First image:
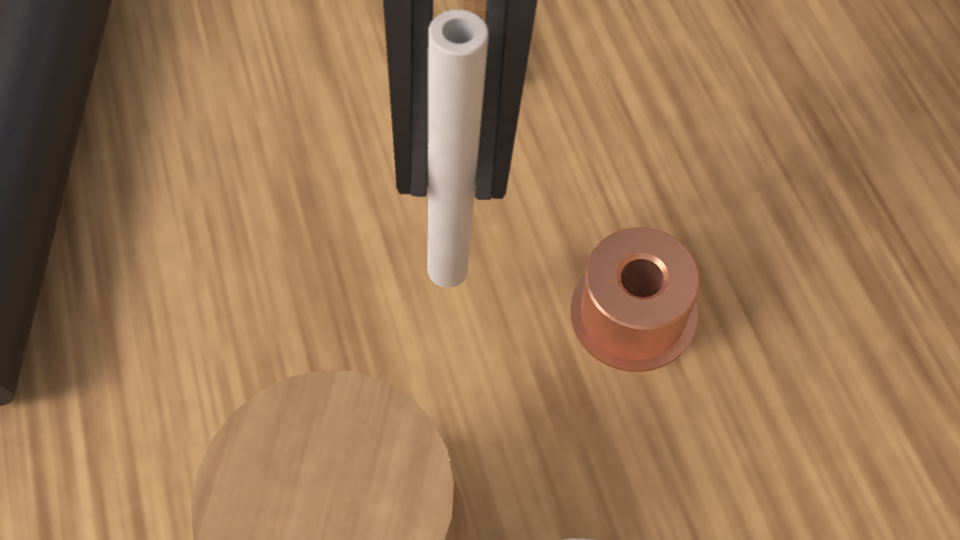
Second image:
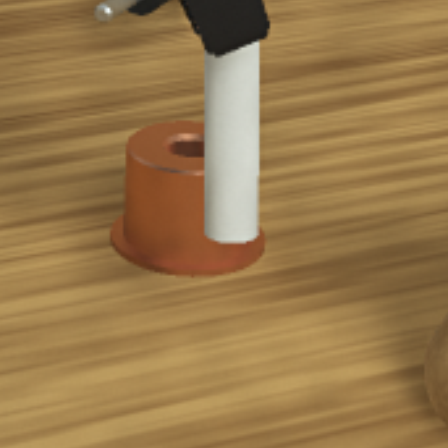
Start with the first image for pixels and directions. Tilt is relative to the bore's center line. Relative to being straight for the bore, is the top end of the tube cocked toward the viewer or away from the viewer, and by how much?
Away from the viewer, 2°
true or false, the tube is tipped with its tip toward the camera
true
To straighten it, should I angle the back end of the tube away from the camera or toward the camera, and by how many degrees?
Toward the camera, 2 degrees
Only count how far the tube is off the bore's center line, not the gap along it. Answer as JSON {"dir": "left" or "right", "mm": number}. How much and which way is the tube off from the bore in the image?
{"dir": "left", "mm": 34.5}
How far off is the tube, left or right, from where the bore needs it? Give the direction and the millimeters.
34.5 mm left
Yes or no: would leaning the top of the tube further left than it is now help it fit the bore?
yes
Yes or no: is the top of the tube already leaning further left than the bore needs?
no
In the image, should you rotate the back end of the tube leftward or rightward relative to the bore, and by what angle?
Leftward, 5°
